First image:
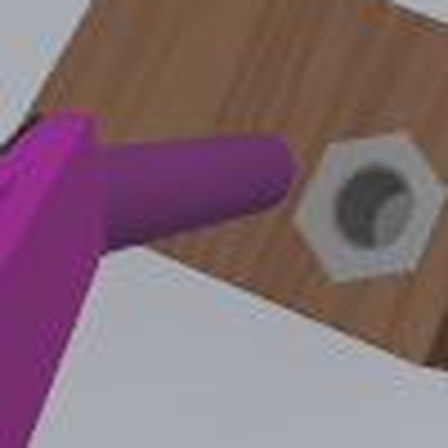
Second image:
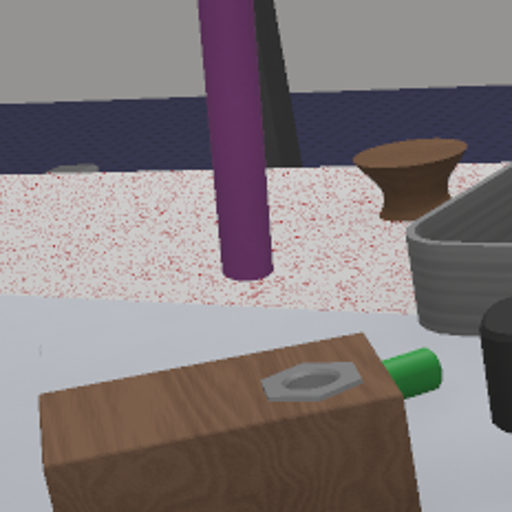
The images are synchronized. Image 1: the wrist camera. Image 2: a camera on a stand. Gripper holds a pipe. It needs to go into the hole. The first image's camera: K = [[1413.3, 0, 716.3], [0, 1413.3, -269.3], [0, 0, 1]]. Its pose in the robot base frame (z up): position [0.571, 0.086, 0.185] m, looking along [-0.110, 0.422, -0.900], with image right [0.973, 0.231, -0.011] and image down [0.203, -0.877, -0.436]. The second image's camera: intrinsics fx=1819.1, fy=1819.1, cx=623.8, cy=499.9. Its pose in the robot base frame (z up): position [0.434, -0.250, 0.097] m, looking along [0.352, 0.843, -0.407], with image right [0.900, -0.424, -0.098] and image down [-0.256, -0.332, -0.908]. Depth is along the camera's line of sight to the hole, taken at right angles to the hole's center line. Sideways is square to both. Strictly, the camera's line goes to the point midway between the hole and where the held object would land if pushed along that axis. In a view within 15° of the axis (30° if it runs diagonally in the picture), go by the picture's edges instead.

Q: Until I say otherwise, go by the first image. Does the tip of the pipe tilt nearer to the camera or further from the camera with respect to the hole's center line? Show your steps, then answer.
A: Tip at [255, 172]
30 mm back along its center line: [166, 188]
If it were straight, that would be at [171, 129]
The difference has a component of 25.7 px nearer to the camera
At about 8.73 px/mm, that's 25.7 / 8.73 = 2.9 mm
Its rear end leans asin(2.9 / 30) = 6° that way, so its tip points further from the camera
=> further

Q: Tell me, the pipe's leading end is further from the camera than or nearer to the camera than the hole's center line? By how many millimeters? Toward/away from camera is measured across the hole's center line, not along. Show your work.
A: The first image: tip at [255, 172], hole at [371, 205]
The second image: tip at [247, 270], hole at [311, 379]
Let g be the gap along the axis, d the offset away from the first image's camera, and s the offset downward in the first image
s ≈ 3.1 mm
In the first image it looks 14.8 mm out along the axis: 0.27 g + 0.96 d - 0.03 s = 14.8
In the second image it looks 23.1 mm out along the axis: 0.95 g - 0.32 s = 23.1
Solving: g = 25.4 mm, d = 8.4 mm
=> further, 8.4 mm

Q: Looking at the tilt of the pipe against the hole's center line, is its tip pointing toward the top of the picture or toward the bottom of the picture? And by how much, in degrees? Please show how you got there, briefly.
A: Tip at [255, 172]
30 mm back along its center line: [166, 188]
If it were straight, that would be at [171, 129]
The difference has a component of 54.4 px toward the bottom of the picture
At about 10.24 px/mm, that's 54.4 / 10.24 = 5.3 mm
Its rear end leans asin(5.3 / 30) = 10° that way, so its tip points toward the top of the picture
=> up, 10°
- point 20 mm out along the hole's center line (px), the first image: [335, 185]
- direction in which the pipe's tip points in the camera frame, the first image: [0.00, 0.24, 0.97]
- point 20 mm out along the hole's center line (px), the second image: [294, 285]
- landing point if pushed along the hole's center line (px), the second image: [270, 390]
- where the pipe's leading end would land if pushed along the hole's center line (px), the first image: [309, 199]

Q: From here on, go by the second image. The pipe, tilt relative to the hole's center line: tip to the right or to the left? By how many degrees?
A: left, 6°

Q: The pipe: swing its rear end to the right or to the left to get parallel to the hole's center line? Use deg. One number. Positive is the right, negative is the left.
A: -6
